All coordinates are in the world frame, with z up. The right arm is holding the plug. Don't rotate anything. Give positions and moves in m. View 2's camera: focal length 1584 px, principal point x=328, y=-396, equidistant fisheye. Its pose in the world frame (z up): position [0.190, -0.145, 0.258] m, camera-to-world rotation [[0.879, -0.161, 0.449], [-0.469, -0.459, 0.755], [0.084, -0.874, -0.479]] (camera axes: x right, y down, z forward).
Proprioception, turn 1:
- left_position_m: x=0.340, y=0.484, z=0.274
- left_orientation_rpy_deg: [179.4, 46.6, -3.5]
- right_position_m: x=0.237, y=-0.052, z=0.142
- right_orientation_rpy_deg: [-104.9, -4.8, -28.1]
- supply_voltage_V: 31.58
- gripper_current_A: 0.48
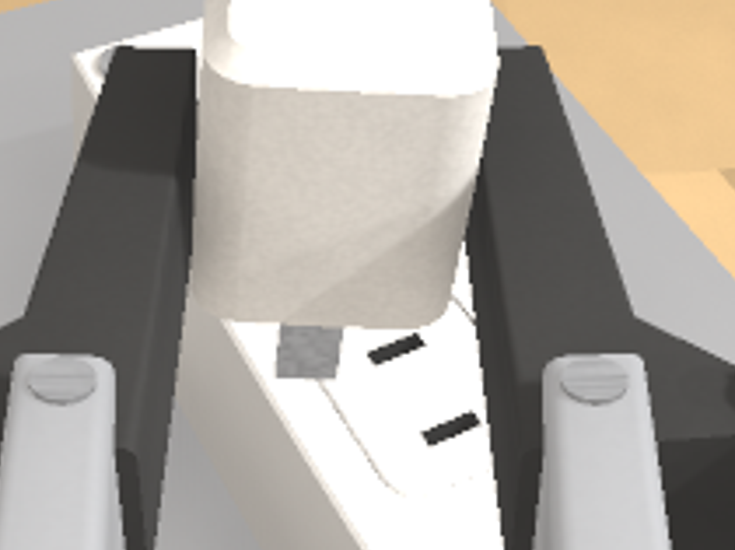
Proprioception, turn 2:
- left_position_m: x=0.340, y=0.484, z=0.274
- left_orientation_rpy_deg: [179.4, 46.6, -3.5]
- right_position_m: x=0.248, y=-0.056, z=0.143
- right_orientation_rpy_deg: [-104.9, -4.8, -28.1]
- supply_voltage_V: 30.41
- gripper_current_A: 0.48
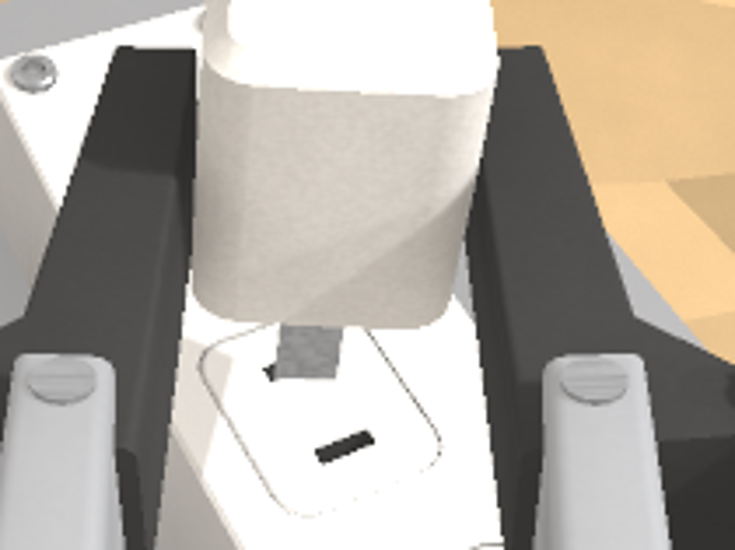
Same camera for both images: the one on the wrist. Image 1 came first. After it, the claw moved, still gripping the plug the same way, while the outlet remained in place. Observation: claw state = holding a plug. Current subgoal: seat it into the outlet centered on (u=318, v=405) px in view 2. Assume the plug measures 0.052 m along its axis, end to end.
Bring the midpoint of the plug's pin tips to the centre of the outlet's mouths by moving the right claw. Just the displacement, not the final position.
x=0.003, y=0.000, z=-0.018
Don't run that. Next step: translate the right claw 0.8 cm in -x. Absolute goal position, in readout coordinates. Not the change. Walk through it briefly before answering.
Now at x=0.248, y=-0.056, z=0.143
Move by x=-0.008, y=0.000, z=0.000
x: 0.248 - 0.008 = 0.240
y: -0.056 + 0.000 = -0.056
z: 0.143 + 0.000 = 0.143
Answer: x=0.240, y=-0.056, z=0.143
